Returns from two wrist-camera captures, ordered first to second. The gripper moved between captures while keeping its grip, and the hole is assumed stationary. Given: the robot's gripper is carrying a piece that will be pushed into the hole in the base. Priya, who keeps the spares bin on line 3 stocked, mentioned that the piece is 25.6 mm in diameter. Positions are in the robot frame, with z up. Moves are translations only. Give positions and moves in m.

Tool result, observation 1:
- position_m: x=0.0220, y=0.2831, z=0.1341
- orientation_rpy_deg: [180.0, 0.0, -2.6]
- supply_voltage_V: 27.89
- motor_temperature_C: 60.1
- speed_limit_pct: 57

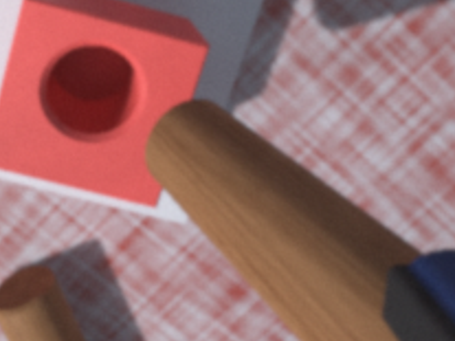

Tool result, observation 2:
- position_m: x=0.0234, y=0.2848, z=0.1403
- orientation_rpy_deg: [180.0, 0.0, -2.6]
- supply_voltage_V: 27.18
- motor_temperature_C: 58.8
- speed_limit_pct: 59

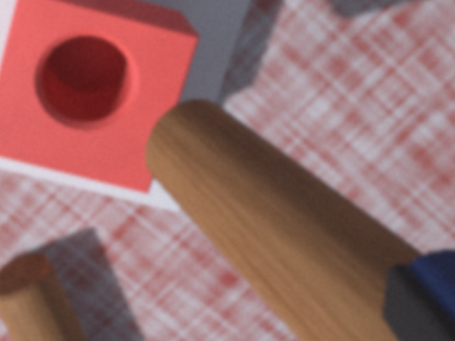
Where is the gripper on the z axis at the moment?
0.1403
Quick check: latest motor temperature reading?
58.8 C
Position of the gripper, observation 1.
x=0.0220, y=0.2831, z=0.1341
